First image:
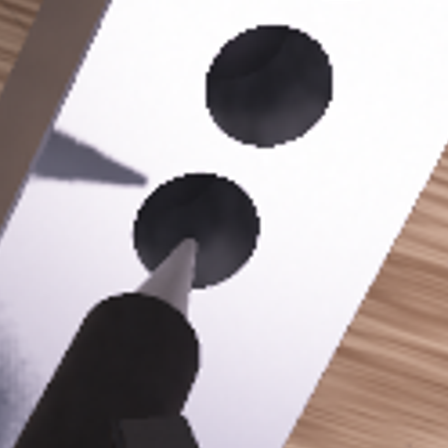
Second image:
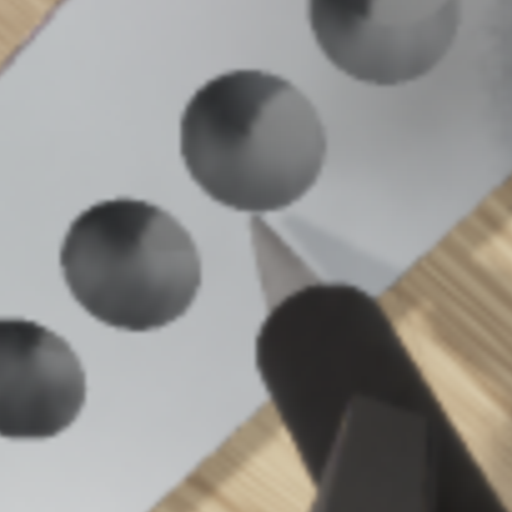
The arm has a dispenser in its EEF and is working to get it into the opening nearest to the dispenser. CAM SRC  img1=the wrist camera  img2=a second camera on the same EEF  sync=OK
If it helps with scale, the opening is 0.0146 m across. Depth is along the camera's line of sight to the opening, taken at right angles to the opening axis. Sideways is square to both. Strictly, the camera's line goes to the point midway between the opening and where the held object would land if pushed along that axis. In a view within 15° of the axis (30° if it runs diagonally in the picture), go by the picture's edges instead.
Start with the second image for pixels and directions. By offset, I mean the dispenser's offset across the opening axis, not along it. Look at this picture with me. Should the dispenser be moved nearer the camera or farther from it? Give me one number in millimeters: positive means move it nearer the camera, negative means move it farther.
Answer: +4 mm
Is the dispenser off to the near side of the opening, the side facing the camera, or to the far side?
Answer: far
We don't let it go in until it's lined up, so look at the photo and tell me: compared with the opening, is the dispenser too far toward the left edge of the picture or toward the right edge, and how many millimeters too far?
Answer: Toward the right edge, 3 mm
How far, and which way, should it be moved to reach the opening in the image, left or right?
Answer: 3 mm left
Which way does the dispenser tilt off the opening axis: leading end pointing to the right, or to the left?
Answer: left
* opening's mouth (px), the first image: (196, 231)
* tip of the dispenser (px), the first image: (189, 244)
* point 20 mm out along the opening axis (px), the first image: (229, 312)
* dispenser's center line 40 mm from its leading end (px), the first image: (97, 436)
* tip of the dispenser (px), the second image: (255, 222)
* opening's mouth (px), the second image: (252, 142)
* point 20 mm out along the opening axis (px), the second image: (227, 212)
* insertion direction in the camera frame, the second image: [0.01, -0.52, 0.85]
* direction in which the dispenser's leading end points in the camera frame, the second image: [-0.34, -0.59, 0.73]
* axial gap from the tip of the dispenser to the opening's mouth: 11 mm
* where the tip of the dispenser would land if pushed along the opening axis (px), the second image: (267, 184)
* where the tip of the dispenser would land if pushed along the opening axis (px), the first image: (173, 203)
